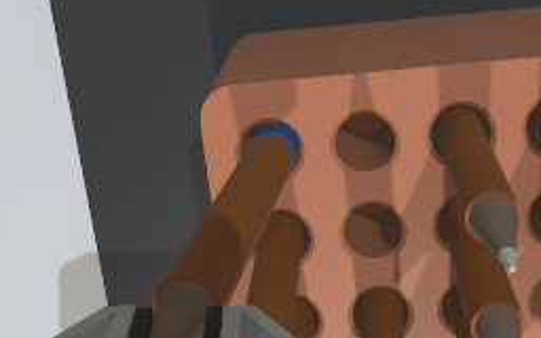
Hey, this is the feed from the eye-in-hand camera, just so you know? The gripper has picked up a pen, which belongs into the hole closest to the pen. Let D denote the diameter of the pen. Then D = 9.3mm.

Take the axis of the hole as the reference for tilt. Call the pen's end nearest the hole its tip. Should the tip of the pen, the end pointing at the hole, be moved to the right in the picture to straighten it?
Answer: No
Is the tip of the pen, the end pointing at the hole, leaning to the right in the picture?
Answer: Yes
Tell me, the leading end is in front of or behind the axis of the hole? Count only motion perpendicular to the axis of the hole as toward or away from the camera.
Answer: In front
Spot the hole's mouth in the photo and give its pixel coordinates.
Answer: (269, 152)
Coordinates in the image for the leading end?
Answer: (278, 142)
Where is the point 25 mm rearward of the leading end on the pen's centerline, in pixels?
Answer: (256, 183)
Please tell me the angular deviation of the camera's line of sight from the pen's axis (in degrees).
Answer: 19.2
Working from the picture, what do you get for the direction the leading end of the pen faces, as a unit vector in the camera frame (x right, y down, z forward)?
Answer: [0.10, -0.34, 0.94]
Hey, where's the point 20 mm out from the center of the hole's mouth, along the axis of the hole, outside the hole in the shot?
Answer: (262, 183)
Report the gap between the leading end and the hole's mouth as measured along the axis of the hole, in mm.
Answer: 7.8
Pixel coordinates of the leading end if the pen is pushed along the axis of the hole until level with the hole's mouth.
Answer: (280, 132)
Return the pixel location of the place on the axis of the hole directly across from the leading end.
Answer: (267, 163)
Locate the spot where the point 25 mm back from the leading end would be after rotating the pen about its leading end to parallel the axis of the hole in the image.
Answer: (270, 183)
